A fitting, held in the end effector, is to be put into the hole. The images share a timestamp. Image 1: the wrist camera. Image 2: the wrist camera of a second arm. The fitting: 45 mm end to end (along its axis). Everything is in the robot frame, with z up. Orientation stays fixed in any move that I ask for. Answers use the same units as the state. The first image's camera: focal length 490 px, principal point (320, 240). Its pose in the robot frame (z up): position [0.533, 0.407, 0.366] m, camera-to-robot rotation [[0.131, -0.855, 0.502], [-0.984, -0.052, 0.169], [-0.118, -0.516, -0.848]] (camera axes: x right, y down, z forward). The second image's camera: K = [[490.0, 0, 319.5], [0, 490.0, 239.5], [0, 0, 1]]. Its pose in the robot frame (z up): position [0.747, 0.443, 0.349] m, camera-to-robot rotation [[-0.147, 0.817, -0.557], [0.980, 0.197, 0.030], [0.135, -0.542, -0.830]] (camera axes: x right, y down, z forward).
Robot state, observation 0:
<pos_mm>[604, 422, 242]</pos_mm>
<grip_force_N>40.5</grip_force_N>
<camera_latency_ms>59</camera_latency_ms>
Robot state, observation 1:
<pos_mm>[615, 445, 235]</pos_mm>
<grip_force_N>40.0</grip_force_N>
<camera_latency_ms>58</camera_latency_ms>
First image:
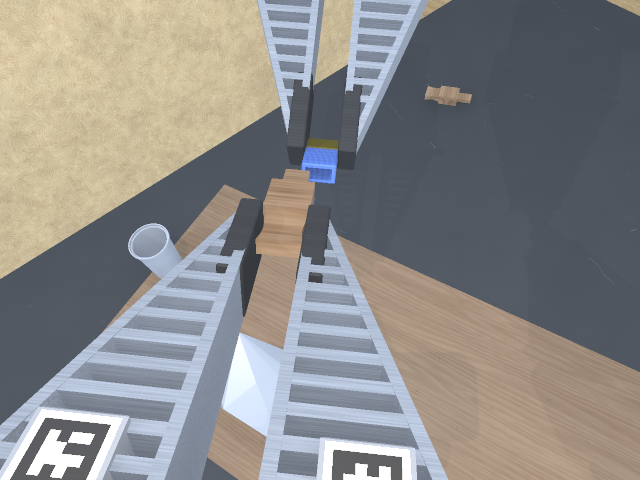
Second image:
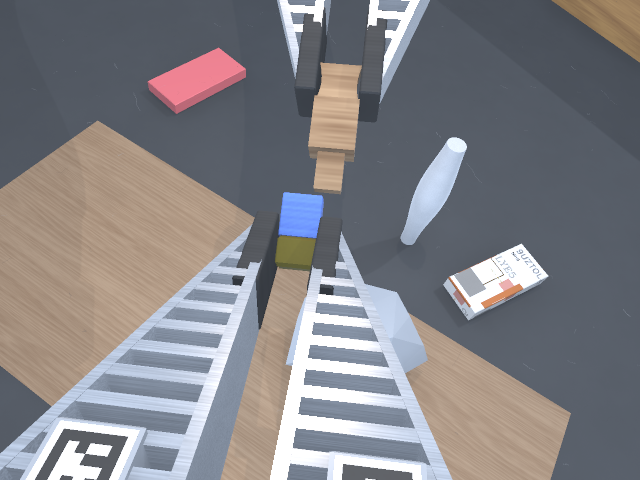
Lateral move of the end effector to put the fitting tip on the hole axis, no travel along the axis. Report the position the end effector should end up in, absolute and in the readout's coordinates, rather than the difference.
[615, 438, 234]
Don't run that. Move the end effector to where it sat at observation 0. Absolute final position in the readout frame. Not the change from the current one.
[604, 422, 242]
